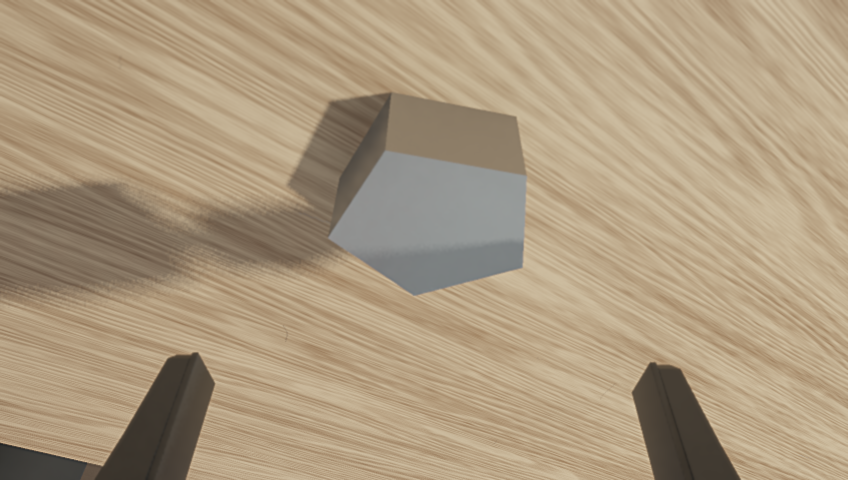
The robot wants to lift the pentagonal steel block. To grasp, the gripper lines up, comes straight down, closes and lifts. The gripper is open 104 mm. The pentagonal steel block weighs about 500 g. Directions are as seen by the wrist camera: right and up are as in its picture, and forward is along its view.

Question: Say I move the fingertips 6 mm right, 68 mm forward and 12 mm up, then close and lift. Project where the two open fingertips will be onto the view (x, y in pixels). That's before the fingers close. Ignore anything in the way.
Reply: (297, 291) and (580, 297)

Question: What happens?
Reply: The fingers miss it, and close on air.

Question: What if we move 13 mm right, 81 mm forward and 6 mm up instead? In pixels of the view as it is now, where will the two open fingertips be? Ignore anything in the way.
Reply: (324, 304) and (590, 309)

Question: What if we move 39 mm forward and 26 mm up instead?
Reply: (257, 256) and (590, 263)

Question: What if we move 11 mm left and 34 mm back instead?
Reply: (72, 412) and (656, 425)

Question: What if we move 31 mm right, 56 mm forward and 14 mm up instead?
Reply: (362, 288) and (665, 294)

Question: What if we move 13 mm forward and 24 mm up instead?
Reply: (227, 265) and (619, 273)

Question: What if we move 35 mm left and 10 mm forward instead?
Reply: (86, 358) and (487, 367)

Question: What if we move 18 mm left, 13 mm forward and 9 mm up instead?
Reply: (159, 321) and (553, 329)

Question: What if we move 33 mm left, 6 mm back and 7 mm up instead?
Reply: (53, 342) and (504, 352)
